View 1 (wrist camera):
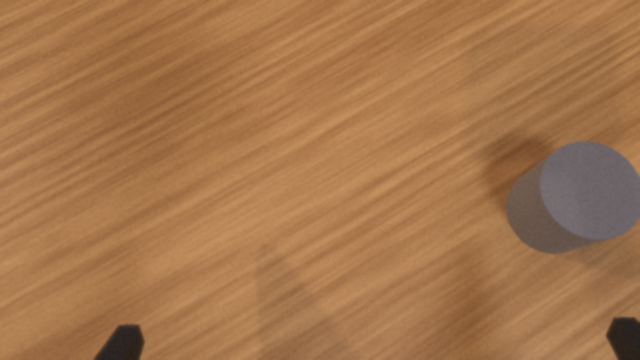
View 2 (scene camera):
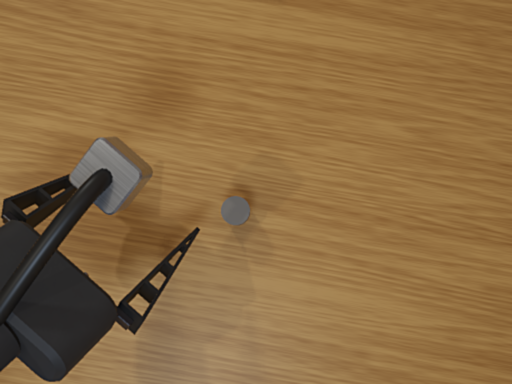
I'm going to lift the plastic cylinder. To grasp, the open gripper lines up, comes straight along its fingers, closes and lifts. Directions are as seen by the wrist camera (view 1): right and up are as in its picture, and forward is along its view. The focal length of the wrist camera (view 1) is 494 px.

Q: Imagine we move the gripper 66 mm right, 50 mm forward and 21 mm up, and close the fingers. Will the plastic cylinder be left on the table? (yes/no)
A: no
